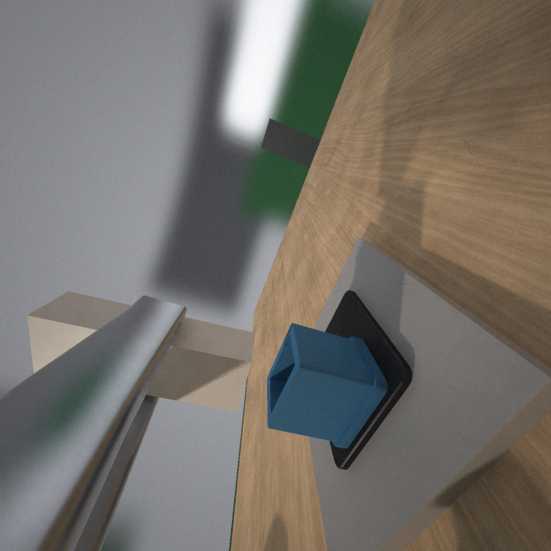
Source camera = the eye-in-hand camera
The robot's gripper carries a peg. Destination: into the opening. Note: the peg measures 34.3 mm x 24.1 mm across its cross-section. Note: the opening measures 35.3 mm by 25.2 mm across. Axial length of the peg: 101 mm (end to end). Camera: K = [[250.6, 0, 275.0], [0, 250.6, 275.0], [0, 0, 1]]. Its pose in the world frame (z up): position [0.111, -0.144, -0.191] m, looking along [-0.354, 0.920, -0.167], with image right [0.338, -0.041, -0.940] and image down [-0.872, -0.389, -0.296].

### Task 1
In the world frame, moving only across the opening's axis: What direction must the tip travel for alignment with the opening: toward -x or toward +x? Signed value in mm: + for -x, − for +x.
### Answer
-4.4

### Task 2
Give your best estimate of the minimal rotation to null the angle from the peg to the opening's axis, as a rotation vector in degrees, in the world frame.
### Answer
[2, 5, 0]

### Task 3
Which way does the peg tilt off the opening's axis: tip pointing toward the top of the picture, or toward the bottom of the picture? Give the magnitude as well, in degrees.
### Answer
1.9° up

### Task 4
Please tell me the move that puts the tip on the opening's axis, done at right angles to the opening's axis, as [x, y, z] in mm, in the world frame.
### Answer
[4.4, 0.2, 0.0]

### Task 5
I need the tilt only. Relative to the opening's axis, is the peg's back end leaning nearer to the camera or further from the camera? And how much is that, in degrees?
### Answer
4.6° further

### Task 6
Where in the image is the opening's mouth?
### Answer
[280, 372]

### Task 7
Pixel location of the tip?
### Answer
[246, 370]

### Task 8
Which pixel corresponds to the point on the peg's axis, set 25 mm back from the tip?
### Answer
[201, 361]

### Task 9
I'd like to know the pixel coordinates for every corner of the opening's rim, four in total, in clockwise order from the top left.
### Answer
[290, 333], [294, 365], [270, 414], [269, 378]

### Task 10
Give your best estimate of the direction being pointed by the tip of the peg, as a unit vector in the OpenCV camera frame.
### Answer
[0.96, 0.24, 0.11]

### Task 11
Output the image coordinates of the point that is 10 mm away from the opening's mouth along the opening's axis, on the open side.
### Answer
[263, 368]

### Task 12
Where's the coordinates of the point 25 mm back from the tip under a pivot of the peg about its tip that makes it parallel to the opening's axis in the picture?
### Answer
[201, 360]

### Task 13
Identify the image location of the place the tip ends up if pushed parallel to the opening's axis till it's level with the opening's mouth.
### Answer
[278, 378]
